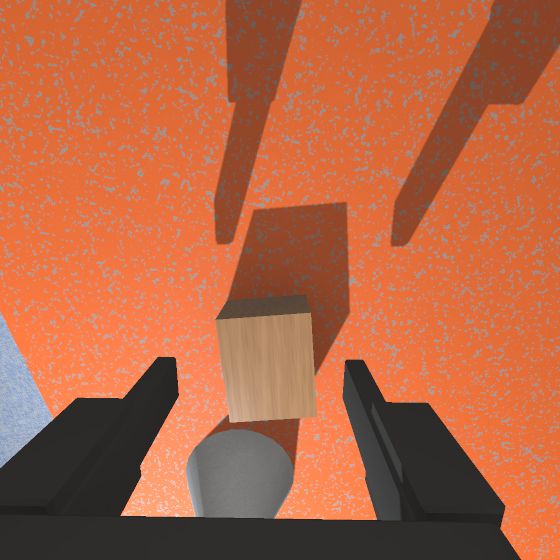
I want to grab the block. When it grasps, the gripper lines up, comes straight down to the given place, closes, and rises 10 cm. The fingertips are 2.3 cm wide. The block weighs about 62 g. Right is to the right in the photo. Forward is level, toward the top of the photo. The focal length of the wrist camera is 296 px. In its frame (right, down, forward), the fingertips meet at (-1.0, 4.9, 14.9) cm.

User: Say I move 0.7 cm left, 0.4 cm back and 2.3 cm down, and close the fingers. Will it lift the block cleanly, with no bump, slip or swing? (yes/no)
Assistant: yes

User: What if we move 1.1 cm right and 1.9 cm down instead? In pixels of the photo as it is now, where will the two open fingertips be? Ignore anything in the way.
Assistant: (209, 357) and (355, 359)

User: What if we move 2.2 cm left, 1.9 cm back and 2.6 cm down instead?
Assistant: (160, 379) and (297, 381)
